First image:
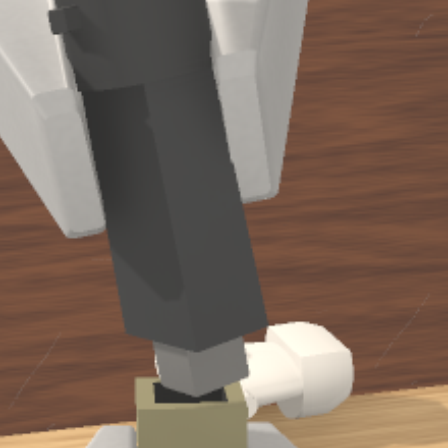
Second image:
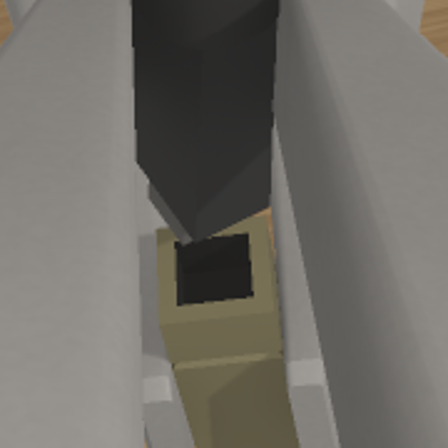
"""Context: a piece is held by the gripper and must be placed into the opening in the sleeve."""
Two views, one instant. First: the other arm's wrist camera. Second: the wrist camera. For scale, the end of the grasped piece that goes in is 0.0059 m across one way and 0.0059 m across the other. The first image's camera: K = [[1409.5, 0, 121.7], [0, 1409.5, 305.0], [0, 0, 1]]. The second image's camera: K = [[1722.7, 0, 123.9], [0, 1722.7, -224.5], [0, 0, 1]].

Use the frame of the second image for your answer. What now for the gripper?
Tilt the piece's back end 10.5° left, pivoting on its tip. Turn it 29.2° clockwise, as seen from its back end. Shift the piece 4.8 mm toward the camera. Then slide it straight in.
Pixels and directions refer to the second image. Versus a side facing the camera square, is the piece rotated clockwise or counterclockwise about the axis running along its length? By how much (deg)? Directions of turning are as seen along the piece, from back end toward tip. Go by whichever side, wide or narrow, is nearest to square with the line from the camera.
Counterclockwise, 33.4°
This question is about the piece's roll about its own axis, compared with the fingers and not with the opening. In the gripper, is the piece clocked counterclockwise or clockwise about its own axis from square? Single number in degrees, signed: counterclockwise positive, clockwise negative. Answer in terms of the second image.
29.2
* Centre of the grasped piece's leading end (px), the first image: (205, 382)
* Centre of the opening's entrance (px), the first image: (189, 392)
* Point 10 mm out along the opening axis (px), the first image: (188, 289)
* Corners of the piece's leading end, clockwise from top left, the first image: (161, 387), (214, 367), (250, 377), (196, 398)
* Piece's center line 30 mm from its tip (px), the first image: (140, 55)
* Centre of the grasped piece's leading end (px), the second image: (193, 210)
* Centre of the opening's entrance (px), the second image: (213, 268)
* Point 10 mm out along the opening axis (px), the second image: (195, 199)
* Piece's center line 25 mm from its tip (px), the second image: (201, 16)
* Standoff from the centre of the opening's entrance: 2.4 mm
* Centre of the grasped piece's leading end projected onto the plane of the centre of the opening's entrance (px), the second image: (197, 226)
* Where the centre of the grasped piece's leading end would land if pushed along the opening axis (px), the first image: (205, 407)
